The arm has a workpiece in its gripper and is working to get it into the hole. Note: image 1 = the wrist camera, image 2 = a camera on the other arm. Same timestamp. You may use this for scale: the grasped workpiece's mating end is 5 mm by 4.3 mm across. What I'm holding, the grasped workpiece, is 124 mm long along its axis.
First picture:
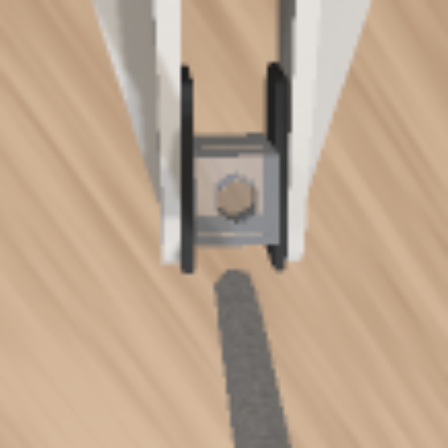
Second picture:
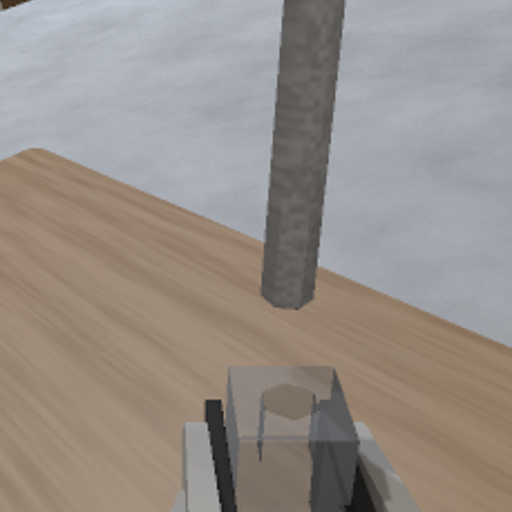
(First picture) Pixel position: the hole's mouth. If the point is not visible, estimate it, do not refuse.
(237, 201)

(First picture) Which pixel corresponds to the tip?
(234, 287)

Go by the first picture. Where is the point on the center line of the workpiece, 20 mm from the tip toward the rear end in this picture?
(244, 341)

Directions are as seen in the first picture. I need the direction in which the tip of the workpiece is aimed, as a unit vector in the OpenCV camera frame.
[0.04, -0.37, 0.93]

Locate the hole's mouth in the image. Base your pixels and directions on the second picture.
(289, 401)

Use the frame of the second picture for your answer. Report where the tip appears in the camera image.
(286, 299)

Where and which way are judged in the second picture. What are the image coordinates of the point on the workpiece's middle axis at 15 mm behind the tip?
(300, 145)

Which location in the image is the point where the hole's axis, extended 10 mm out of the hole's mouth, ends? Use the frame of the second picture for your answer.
(299, 302)

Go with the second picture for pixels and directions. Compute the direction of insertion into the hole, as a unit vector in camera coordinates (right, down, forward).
[0.00, 0.89, 0.46]

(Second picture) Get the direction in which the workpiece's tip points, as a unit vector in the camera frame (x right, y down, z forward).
[-0.02, 0.92, 0.39]

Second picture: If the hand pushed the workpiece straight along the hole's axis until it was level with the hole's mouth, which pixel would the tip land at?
(282, 342)

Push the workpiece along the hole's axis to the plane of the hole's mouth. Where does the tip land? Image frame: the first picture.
(231, 278)

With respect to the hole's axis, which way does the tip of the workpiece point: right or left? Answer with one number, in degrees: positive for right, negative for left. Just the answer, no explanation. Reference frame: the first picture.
1

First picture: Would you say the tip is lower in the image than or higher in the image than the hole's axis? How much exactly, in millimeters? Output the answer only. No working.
9.3 mm lower

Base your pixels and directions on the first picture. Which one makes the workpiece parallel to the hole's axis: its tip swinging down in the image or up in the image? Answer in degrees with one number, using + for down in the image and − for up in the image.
4

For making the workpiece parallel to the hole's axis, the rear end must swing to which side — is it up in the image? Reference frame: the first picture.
yes

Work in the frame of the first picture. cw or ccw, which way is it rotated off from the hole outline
ccw

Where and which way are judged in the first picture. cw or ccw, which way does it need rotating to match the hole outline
cw

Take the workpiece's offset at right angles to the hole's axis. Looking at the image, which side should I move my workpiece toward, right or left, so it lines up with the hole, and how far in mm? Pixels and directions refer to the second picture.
Right, 1.1 mm

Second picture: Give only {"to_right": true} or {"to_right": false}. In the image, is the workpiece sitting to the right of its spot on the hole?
{"to_right": false}
